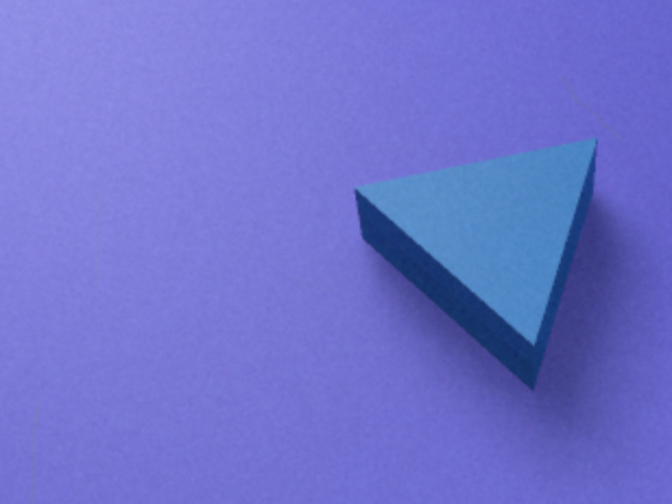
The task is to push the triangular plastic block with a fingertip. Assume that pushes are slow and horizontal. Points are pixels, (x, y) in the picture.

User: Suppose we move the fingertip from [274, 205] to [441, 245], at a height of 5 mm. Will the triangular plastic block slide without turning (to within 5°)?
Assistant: Yes
